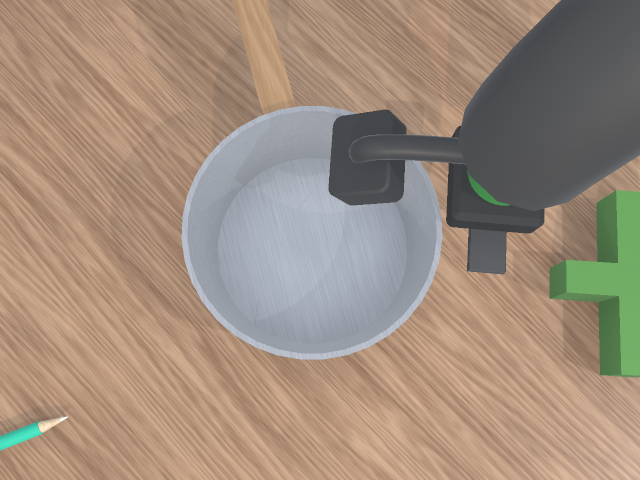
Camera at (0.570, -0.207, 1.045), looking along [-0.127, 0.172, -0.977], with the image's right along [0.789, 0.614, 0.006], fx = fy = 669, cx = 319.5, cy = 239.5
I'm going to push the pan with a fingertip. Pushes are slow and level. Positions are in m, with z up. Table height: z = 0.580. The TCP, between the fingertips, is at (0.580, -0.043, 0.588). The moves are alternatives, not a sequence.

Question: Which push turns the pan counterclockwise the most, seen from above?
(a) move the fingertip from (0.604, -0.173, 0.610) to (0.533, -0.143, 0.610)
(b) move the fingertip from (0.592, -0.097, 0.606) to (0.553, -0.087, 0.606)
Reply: (b)

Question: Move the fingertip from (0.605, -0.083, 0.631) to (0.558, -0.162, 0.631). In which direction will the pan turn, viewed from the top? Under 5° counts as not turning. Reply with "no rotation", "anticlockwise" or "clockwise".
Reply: clockwise

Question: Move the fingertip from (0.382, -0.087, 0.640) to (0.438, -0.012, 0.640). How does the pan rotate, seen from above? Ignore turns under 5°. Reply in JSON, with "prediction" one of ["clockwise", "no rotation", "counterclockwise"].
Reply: {"prediction": "clockwise"}
